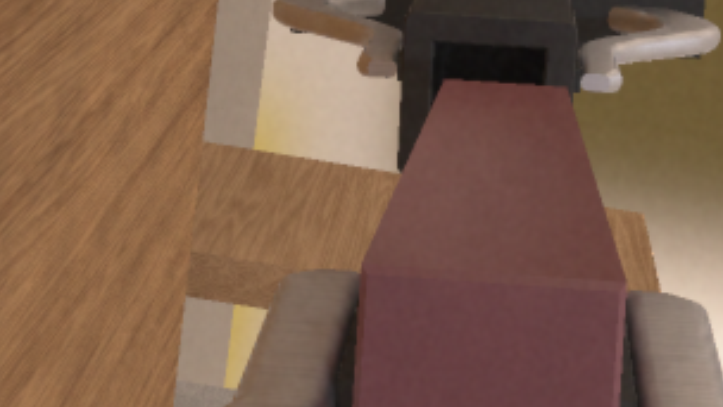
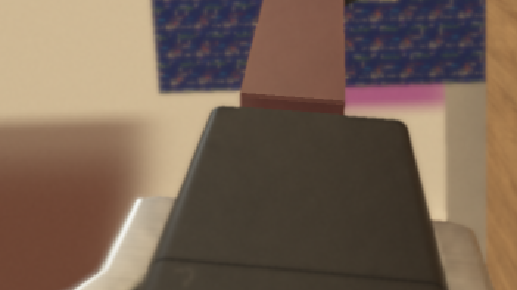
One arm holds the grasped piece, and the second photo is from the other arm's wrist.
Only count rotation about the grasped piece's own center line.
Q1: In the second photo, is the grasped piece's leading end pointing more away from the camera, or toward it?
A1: Toward
